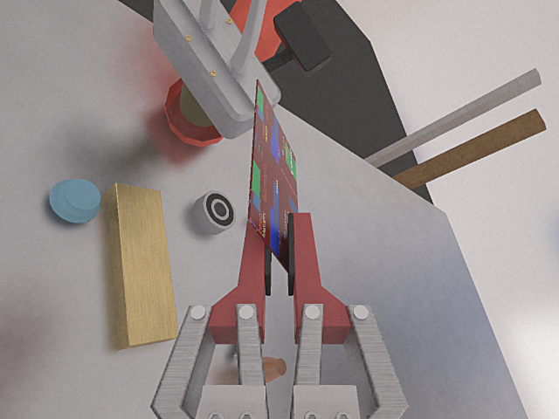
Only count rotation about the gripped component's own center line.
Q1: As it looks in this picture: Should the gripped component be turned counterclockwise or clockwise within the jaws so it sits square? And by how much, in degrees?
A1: Clockwise, 21 degrees
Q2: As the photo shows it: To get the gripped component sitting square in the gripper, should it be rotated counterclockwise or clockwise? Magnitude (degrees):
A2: Clockwise, 21 degrees
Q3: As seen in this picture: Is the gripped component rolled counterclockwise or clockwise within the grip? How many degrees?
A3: Counterclockwise, 21 degrees
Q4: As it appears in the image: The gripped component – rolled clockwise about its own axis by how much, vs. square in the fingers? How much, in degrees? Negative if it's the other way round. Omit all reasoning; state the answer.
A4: -21
